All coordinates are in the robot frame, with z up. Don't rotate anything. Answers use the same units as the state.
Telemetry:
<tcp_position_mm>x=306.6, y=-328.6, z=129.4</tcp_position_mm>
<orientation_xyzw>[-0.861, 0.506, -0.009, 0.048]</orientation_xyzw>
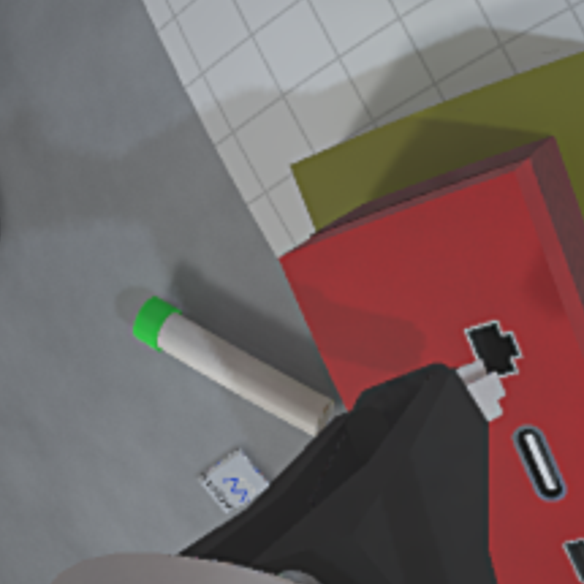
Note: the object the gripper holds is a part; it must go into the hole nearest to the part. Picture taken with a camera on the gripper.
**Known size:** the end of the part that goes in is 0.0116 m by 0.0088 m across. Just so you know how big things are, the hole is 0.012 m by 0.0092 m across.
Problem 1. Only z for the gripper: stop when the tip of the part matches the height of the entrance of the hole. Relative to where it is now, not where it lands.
x=0.0, y=0.0, z=-15.0

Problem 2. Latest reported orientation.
[-0.861, 0.506, -0.009, 0.048]
